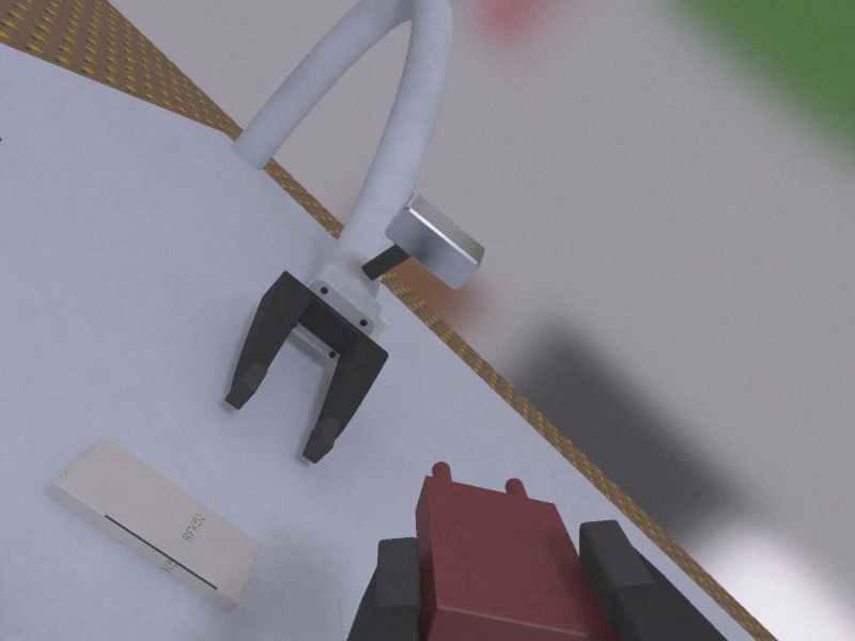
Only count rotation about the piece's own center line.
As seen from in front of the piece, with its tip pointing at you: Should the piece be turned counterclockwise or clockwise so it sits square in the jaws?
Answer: Clockwise

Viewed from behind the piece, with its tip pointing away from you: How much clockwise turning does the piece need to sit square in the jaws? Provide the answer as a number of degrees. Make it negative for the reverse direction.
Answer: -19

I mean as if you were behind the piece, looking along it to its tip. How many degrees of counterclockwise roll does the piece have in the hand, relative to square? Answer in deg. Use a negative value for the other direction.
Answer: -19

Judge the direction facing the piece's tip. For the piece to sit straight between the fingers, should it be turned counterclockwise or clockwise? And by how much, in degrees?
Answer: Clockwise, 19 deg
